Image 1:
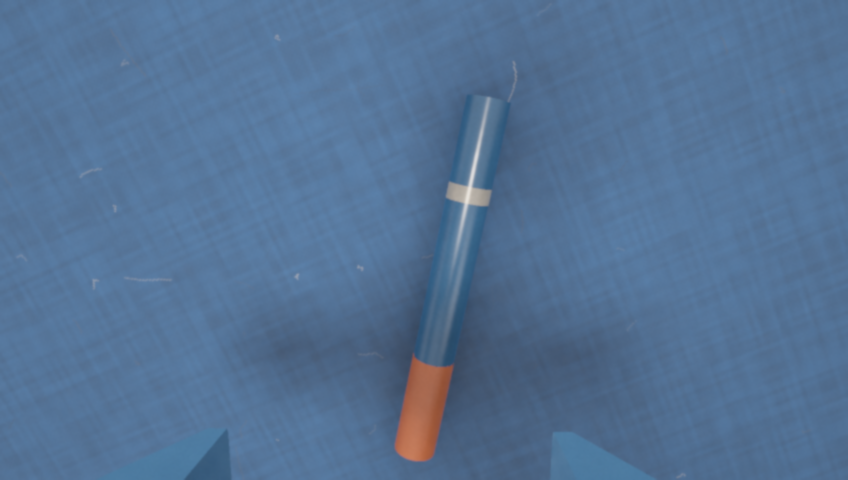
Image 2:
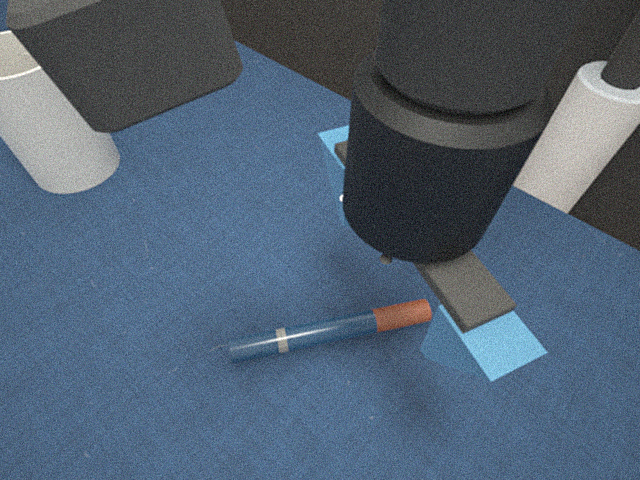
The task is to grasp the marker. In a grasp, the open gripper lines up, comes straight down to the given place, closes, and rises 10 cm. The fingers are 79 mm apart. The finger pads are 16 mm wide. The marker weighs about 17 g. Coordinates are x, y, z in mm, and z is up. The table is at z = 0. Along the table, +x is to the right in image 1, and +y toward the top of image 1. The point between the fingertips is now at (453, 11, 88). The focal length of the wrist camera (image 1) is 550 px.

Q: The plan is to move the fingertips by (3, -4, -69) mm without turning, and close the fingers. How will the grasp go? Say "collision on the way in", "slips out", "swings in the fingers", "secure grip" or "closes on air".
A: closes on air

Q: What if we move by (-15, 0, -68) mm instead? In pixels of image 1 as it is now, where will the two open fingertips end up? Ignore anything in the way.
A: (254, 350) and (469, 352)

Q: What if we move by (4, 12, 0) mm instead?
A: (242, 410) and (569, 413)

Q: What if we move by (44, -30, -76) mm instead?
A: (418, 414) and (620, 416)
